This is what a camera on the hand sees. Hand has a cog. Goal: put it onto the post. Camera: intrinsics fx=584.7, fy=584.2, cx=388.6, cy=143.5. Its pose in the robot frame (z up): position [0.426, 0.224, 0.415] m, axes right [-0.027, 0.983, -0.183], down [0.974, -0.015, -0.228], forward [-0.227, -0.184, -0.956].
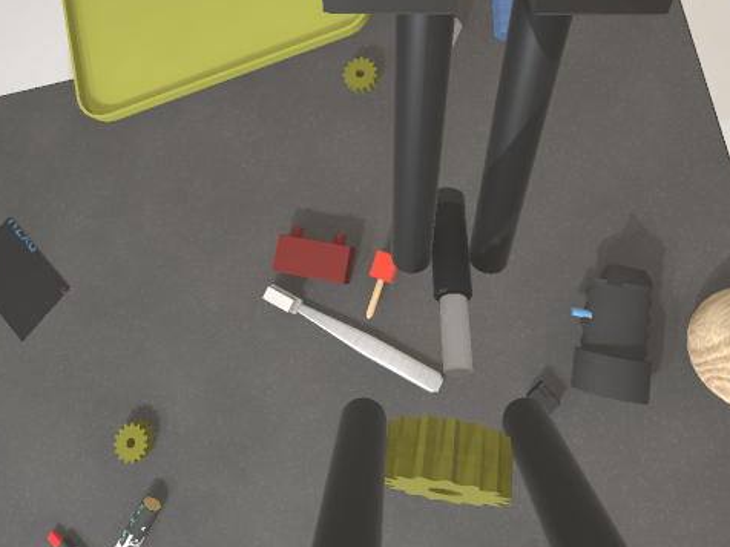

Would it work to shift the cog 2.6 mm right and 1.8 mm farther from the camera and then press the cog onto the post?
No. Swing the cog's back end 8° right, pivoting on its leading end. Then make that move, and slide it straight on.
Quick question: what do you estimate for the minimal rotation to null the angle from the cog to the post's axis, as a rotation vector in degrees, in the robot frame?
[-4, 1, 8]
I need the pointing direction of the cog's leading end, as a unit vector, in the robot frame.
[-0.90, 0.05, -0.43]
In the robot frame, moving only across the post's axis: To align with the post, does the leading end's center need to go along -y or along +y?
+y
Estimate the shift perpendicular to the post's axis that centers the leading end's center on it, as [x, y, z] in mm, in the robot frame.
[0.6, 2.5, -1.8]
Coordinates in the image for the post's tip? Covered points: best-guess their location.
(458, 372)
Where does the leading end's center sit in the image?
(449, 433)
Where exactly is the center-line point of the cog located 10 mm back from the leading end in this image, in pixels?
(445, 487)
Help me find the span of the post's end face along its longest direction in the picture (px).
26 px
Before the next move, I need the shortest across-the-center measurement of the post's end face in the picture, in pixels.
8 px
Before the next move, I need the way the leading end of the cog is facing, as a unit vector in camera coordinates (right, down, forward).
[0.15, -0.78, 0.61]
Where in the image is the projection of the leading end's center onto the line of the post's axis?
(462, 435)
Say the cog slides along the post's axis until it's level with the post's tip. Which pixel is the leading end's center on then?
(446, 370)
